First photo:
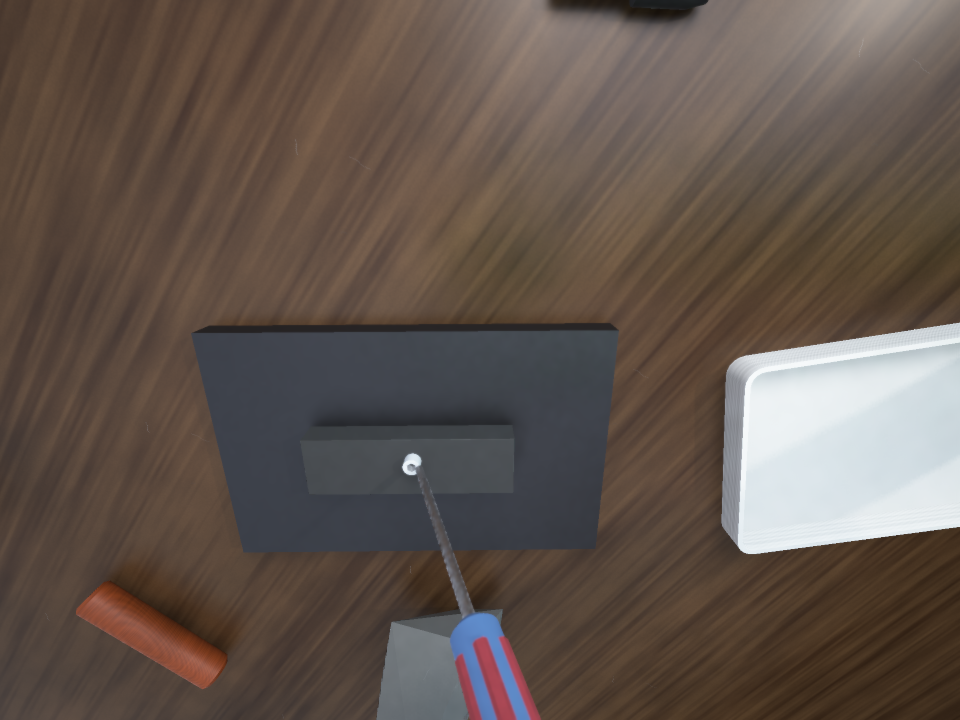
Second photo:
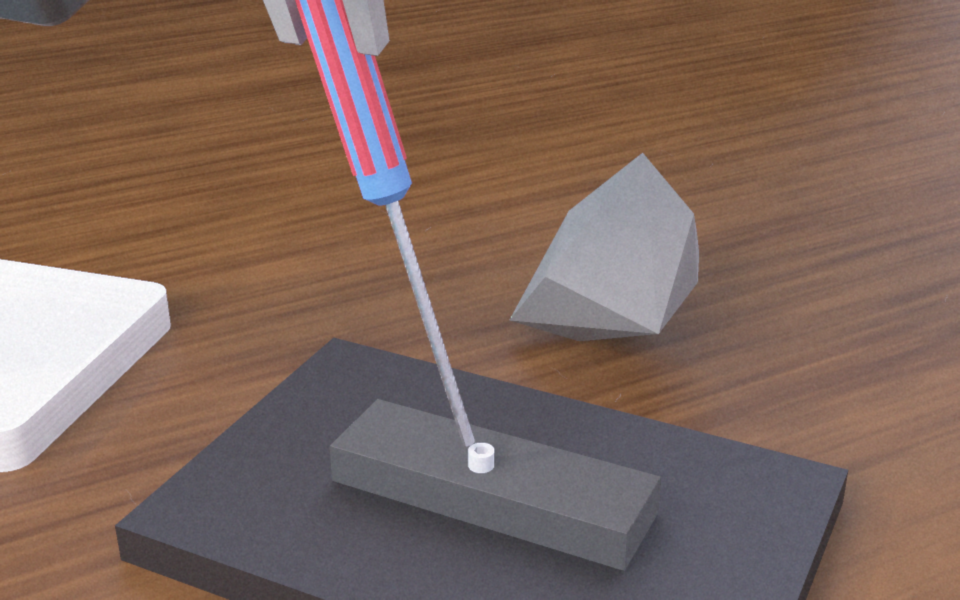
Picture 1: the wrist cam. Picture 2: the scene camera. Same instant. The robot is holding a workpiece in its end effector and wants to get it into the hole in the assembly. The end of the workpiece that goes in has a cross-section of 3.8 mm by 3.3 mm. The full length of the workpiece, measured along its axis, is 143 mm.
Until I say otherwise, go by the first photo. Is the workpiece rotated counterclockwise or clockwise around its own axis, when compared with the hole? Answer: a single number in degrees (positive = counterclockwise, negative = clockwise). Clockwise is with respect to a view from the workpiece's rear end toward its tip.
1

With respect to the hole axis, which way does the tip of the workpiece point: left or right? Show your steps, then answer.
Tip at (418, 468)
50 mm back along its center line: (446, 549)
If it were straight, that would be at (399, 554)
The difference has a component of 44.9 px right
At about 2.96 px/mm, that's 44.9 / 2.96 = 15.2 mm
Its rear end leans asin(15.2 / 50) = 18° that way, so its tip points left
Final answer: left

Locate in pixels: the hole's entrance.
(411, 467)

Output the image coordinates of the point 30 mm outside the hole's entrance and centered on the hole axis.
(399, 512)

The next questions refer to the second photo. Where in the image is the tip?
(469, 443)

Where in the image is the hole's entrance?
(481, 450)

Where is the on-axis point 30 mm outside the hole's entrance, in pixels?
(480, 364)

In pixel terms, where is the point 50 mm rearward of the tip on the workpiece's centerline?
(420, 292)

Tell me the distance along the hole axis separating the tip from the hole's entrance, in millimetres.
1.7 mm

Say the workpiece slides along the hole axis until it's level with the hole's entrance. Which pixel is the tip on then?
(469, 448)

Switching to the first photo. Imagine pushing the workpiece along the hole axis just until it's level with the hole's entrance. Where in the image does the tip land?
(419, 466)

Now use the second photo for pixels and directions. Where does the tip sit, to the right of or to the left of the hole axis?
left

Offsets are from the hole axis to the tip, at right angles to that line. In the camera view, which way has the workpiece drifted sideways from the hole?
To the left
